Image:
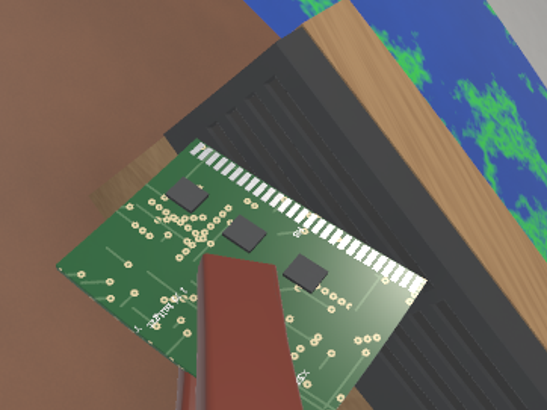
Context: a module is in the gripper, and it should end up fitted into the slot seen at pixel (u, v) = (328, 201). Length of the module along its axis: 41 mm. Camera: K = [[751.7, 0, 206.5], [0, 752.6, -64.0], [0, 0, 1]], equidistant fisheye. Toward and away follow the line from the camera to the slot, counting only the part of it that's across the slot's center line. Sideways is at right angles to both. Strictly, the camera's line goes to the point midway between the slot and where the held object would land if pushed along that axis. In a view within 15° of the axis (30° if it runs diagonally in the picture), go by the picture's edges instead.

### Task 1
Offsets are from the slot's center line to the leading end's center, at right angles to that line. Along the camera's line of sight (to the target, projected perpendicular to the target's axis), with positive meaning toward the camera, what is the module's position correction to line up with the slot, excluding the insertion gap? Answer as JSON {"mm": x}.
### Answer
{"mm": -5.0}
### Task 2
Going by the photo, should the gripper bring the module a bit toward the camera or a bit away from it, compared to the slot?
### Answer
A bit away from the camera, 5.0 mm.
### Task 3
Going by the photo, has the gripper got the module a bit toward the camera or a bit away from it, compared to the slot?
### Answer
A bit toward the camera, 5.0 mm.
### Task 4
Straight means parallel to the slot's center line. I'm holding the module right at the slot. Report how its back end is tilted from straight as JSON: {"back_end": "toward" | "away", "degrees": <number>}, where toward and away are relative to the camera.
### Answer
{"back_end": "away", "degrees": 19}
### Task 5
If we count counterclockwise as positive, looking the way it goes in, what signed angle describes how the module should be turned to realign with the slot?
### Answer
-29°
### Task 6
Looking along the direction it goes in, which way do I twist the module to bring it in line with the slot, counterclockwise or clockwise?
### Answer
Twist it 29° clockwise.
